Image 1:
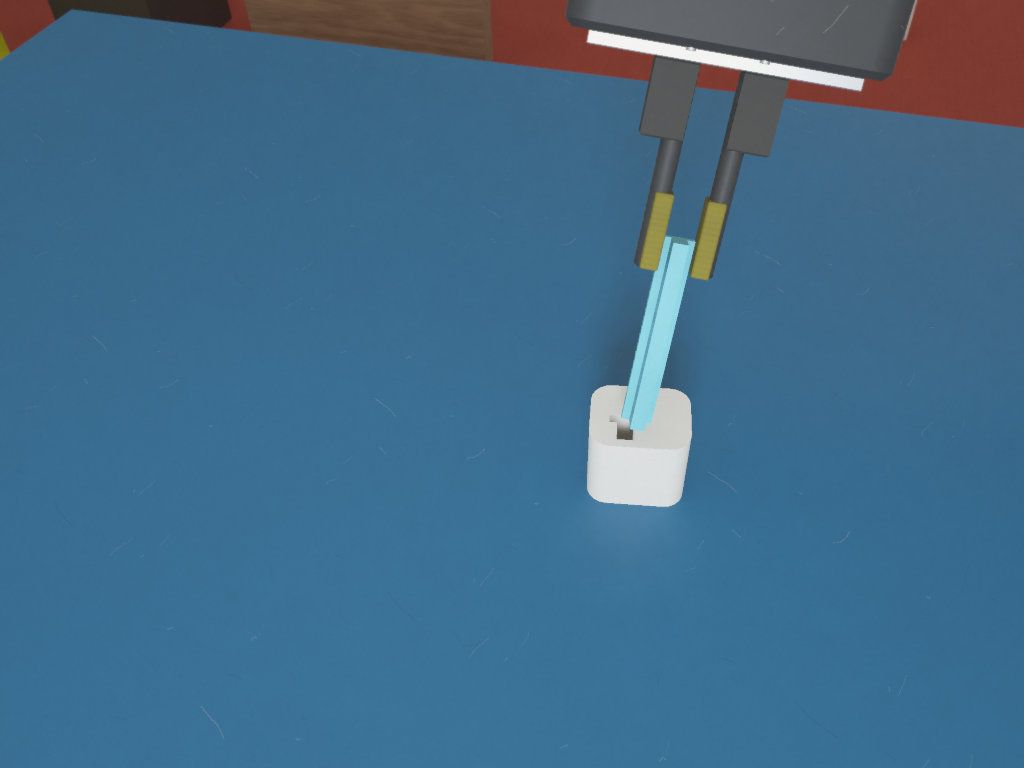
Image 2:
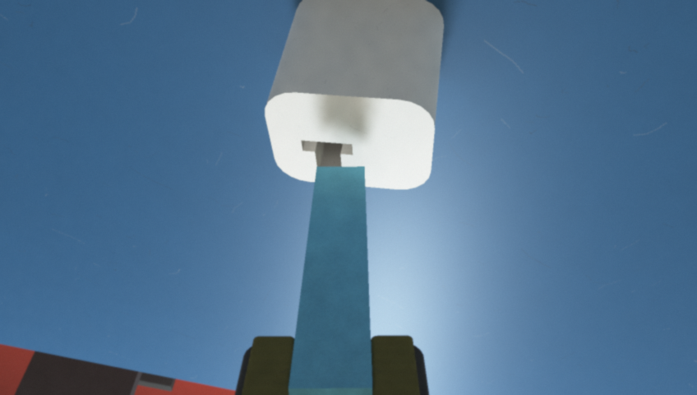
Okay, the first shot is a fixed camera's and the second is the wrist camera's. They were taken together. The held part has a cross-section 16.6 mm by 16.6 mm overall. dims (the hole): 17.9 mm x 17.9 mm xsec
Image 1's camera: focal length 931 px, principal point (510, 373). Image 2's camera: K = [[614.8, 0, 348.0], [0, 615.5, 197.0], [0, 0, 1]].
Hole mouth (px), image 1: (625, 427)
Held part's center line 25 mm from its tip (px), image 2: (339, 224)
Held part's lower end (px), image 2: (341, 188)
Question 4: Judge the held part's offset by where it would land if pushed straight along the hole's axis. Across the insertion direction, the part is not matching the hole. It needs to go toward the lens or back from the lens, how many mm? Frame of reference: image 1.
Back from the lens, 4.4 mm.
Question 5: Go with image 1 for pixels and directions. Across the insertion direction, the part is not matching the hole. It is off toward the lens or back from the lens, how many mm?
Toward the lens, 4.4 mm.
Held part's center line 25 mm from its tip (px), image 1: (646, 381)
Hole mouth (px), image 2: (328, 159)
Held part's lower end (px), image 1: (636, 424)
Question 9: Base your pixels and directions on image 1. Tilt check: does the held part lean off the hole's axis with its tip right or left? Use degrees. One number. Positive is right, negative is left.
-7
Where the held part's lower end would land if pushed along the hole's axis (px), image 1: (635, 434)
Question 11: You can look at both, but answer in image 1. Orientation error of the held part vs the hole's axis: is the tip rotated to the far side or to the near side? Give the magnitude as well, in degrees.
26 deg to the near side
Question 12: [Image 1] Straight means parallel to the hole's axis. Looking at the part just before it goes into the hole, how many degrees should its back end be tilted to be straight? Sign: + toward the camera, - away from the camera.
+26°
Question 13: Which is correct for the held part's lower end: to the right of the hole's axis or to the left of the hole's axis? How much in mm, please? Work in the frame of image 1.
5.9 mm right
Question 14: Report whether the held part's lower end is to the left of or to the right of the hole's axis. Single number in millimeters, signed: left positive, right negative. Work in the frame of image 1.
-5.9
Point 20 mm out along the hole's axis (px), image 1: (627, 403)
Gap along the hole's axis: 8.7 mm
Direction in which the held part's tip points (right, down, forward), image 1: [-0.16, 0.92, 0.36]
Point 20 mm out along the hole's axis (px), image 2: (318, 204)
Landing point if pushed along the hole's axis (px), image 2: (344, 168)
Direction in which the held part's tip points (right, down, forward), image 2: [0.01, -0.47, 0.88]
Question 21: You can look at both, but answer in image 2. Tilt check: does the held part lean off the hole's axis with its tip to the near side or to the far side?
Far side
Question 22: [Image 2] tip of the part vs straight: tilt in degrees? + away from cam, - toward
+27°
